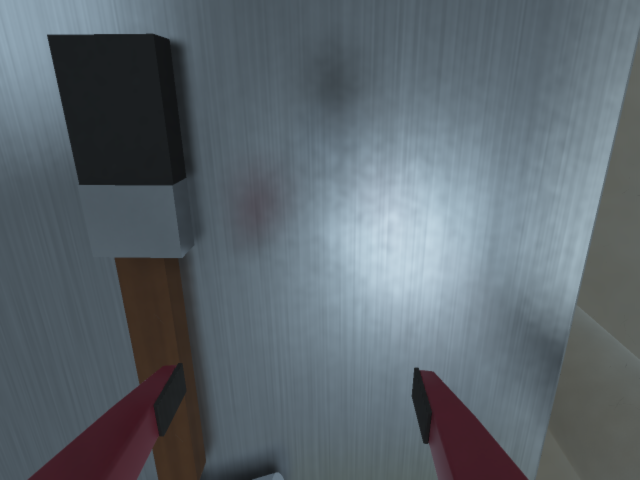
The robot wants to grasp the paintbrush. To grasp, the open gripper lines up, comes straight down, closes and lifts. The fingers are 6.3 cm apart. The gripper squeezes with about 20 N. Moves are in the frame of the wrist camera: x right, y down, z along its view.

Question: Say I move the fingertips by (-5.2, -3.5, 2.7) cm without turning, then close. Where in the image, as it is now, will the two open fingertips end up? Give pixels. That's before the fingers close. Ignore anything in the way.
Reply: (62, 249) and (242, 251)

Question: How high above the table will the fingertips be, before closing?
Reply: 1.6 cm

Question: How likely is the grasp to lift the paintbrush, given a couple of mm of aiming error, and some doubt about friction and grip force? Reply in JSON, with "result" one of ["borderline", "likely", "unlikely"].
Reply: {"result": "unlikely"}
